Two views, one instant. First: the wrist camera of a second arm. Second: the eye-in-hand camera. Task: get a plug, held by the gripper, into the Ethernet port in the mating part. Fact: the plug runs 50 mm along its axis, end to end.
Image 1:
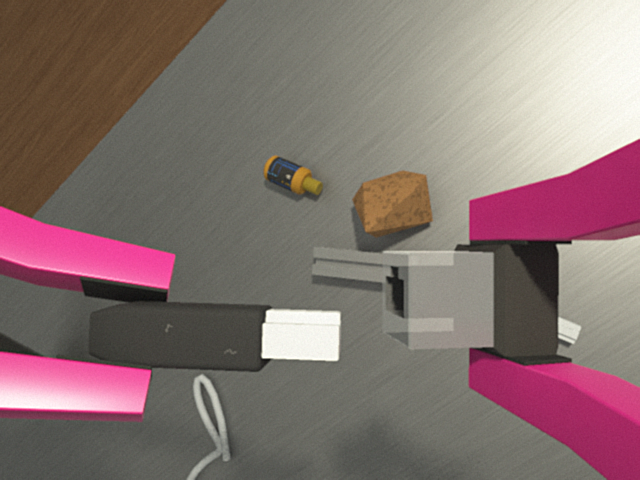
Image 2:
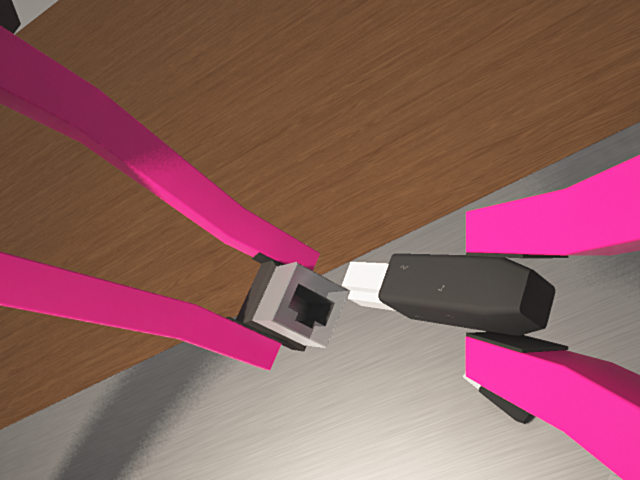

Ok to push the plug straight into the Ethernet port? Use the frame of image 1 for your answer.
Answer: No. Tilt the plug's rear end 3 degrees down in the image and 13 degrees closer to the camera, pivoting on its tip. Roll it 3 degrees clockwise, as seen from its rear end. Move the plug 8 mm up in the image and 8 mm closer to the camera. Then push it straight in.
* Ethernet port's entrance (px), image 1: (394, 296)
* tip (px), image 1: (339, 339)
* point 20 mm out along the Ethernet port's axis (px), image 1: (291, 297)
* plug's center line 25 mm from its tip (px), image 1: (219, 335)
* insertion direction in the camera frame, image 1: [0.99, 0.00, 0.16]
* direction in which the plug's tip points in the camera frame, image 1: [1.00, 0.02, -0.08]
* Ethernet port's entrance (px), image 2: (312, 305)
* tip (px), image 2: (361, 282)
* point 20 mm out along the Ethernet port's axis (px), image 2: (346, 303)
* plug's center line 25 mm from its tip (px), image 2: (433, 289)
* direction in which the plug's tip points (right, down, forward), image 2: [-0.59, 0.00, 0.81]
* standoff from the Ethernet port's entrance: 9 mm
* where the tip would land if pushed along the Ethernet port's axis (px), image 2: (344, 284)
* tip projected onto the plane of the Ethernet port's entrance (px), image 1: (384, 338)
